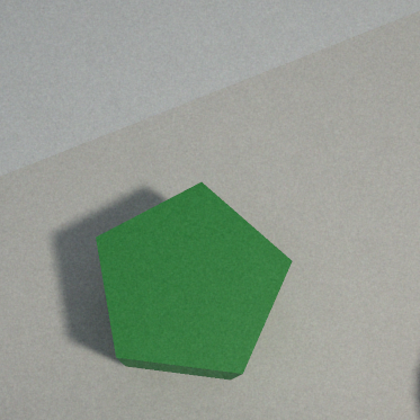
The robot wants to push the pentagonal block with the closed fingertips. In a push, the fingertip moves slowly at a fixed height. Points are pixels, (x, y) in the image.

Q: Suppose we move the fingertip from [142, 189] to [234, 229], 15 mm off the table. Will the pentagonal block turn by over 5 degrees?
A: Yes.
